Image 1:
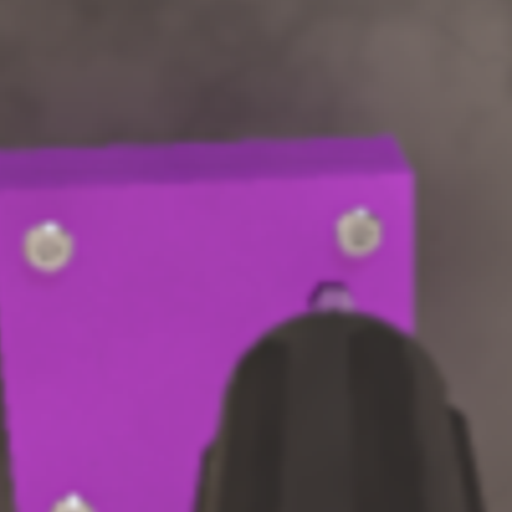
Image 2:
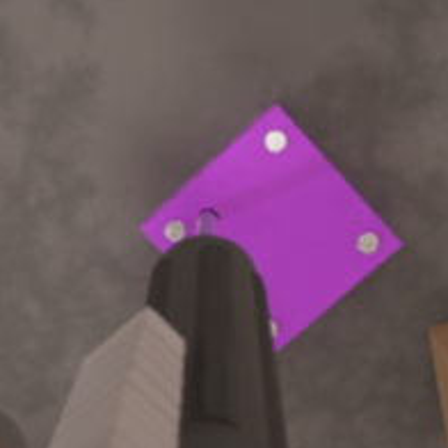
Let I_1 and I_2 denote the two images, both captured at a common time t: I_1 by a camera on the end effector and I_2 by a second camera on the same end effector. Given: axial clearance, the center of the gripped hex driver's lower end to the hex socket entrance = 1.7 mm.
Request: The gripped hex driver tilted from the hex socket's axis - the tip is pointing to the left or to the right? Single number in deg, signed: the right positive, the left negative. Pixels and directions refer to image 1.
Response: 5

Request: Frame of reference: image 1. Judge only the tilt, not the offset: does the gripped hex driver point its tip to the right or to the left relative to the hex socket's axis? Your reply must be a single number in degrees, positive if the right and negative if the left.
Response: 5

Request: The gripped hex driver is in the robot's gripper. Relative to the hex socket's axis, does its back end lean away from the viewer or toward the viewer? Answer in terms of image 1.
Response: Toward

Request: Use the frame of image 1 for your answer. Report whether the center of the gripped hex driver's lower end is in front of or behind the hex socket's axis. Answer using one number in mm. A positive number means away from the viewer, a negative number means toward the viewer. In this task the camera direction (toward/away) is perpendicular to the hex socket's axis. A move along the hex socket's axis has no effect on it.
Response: 0

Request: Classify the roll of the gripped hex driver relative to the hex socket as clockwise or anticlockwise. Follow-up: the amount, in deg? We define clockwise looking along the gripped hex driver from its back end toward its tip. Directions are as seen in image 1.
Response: Hard to tell from this view: probably between 10 degrees clockwise and 18 degrees anticlockwise. A closer look or another angle would help.
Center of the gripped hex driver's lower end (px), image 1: x=333, y=305
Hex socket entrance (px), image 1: x=330, y=301
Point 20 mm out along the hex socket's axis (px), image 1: x=358, y=379
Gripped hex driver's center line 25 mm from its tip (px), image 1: x=335, y=383
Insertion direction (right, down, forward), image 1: [-0.16, -0.50, 0.85]
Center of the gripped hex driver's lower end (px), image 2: x=207, y=219
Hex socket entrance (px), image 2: x=208, y=217
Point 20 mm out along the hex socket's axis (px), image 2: x=206, y=236
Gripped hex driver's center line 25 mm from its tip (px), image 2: x=206, y=263
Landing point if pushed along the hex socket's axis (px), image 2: x=207, y=218
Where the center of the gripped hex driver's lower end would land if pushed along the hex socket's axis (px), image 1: x=331, y=299
